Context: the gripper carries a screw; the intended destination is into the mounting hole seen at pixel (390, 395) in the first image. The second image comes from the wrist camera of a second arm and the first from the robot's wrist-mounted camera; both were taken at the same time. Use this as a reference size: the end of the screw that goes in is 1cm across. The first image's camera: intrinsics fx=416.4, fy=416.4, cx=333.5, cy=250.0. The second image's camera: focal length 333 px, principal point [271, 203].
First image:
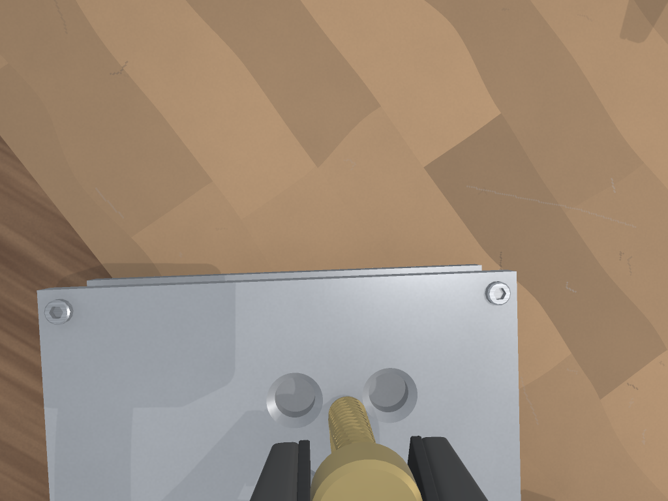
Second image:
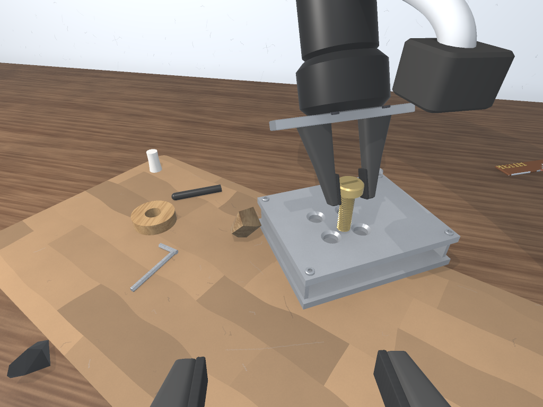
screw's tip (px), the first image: [346, 414]
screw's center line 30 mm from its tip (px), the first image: [361, 484]
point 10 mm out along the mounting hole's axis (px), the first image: [397, 411]
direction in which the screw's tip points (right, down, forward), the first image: [-0.06, -0.04, 1.00]
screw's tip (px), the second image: [343, 228]
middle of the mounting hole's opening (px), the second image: [331, 236]
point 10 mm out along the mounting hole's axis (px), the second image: [332, 226]
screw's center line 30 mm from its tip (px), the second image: [348, 194]
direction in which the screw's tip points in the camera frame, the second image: [0.01, 0.82, 0.58]
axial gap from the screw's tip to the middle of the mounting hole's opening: 2.3 mm
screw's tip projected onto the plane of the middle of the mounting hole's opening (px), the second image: [343, 230]
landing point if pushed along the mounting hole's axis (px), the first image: [346, 410]
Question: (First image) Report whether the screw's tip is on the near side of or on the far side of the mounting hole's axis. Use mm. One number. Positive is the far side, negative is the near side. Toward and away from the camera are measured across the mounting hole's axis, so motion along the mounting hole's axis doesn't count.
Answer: 0.0
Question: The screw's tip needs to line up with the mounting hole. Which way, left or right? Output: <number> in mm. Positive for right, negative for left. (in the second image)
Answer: -7.8
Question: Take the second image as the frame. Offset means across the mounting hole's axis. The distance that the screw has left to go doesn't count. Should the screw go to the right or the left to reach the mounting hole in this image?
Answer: The left
